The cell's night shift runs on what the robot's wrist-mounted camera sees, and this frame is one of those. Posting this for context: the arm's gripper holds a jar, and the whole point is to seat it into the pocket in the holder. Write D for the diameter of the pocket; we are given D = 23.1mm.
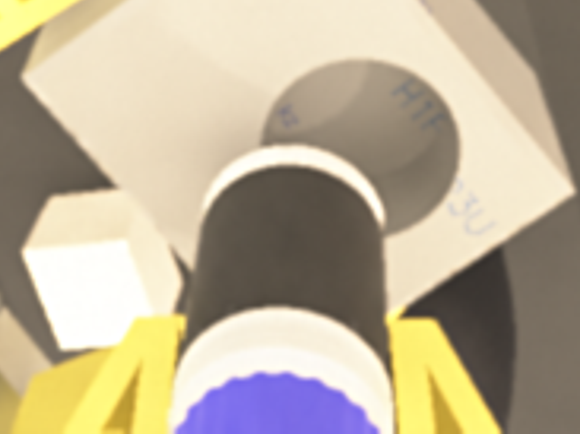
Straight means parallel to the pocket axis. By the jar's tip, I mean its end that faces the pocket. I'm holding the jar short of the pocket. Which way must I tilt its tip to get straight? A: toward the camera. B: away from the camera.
B
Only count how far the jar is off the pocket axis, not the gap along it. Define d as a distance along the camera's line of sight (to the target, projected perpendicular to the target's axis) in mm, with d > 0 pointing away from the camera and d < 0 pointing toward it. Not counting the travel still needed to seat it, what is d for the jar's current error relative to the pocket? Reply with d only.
6.1
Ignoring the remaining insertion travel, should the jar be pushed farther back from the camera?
No.
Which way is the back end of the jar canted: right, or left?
It's canted left.
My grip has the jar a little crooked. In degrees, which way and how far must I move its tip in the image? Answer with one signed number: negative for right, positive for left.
2°
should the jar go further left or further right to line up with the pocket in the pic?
further right
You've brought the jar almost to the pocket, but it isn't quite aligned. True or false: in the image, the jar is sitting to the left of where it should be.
True
